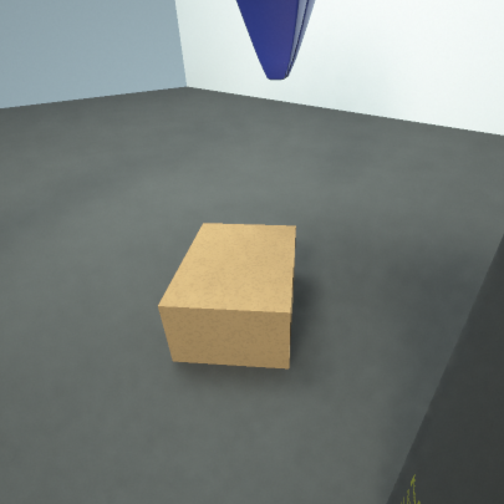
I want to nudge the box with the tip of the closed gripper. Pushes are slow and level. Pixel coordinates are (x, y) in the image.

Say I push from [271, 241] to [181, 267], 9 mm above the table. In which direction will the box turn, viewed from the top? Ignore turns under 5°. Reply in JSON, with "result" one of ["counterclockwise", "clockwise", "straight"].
{"result": "counterclockwise"}
